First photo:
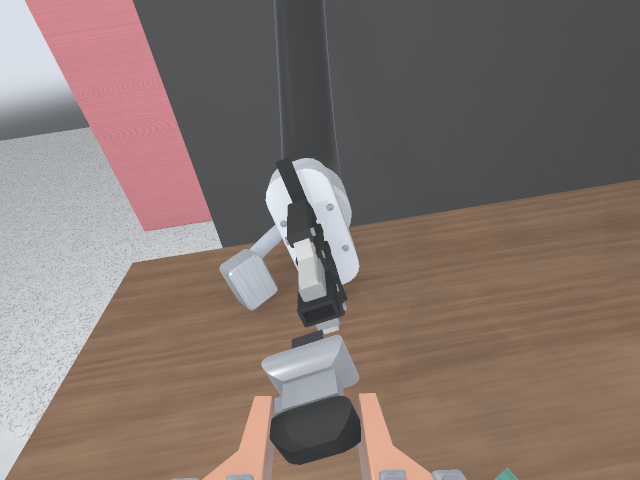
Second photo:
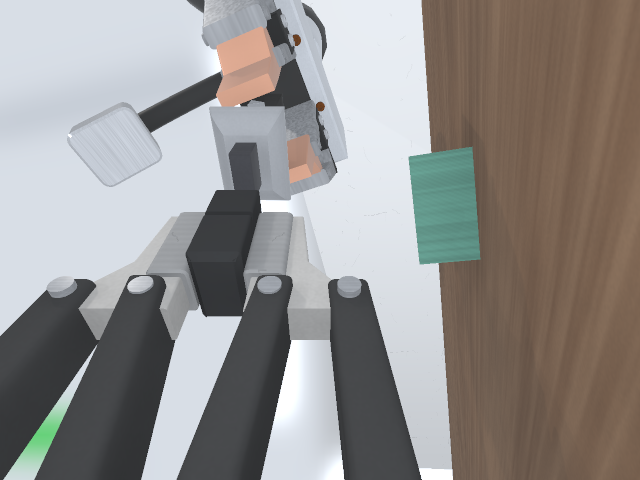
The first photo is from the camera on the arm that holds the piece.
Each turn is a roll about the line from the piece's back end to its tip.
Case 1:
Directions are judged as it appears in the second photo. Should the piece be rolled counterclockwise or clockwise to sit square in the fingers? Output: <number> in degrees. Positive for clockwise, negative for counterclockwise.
-19
